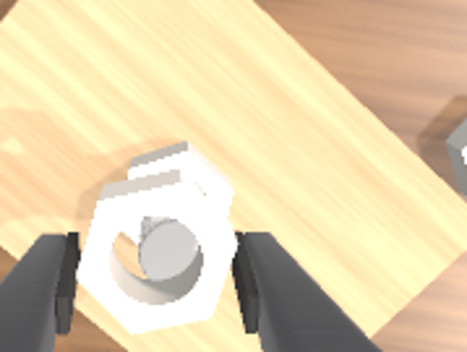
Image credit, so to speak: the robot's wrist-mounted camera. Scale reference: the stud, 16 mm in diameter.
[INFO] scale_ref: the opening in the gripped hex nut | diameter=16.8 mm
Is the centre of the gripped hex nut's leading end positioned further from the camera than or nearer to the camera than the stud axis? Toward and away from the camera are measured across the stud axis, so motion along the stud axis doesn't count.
nearer
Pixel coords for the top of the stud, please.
[176, 256]
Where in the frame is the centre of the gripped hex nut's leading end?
[155, 239]
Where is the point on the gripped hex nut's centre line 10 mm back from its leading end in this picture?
[155, 254]
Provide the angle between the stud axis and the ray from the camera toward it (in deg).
19
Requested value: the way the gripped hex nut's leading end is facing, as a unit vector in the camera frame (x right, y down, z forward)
[0.03, -0.26, 0.96]
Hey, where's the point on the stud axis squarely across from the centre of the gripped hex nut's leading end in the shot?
[177, 265]
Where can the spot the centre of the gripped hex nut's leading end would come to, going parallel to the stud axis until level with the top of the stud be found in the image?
[156, 230]
